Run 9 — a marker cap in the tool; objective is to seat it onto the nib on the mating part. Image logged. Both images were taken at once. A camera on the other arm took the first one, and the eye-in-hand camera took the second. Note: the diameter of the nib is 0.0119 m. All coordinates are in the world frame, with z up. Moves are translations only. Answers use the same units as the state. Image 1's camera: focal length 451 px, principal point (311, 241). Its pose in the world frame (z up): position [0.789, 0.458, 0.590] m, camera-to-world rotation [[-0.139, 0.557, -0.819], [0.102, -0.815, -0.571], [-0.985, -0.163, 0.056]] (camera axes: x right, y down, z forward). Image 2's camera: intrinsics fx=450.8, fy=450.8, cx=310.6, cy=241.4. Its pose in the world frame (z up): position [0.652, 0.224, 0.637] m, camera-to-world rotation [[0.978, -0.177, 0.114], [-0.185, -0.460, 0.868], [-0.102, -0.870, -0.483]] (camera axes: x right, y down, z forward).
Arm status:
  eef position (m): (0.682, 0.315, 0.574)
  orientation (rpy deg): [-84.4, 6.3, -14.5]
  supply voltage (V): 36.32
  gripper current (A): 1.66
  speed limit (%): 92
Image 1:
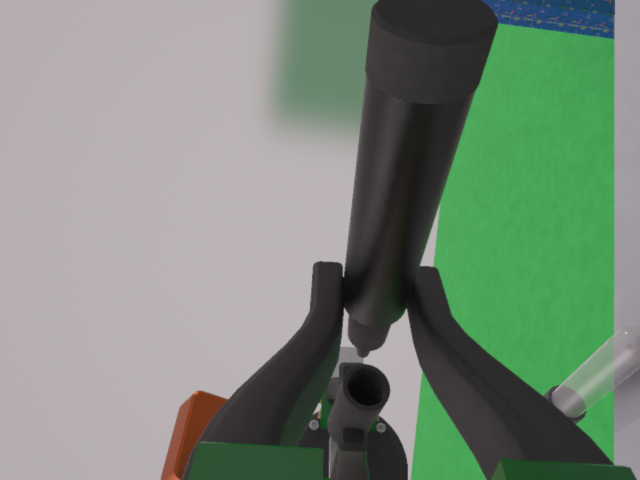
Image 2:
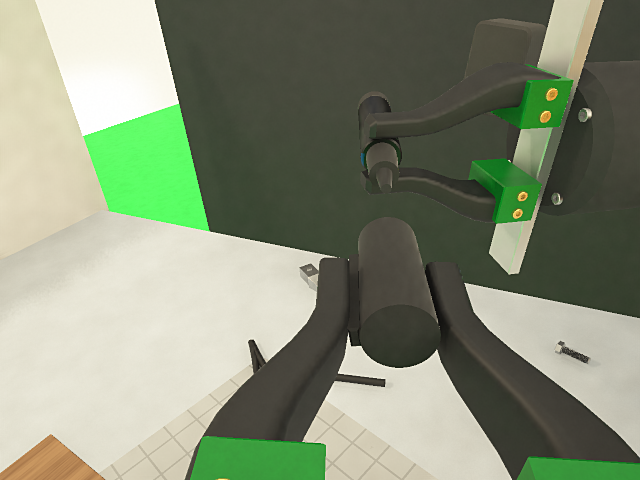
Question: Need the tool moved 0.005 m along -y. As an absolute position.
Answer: (0.682, 0.310, 0.574)

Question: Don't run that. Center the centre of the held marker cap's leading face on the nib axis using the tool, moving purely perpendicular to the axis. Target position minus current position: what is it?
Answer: (0.002, -0.001, 0.004)
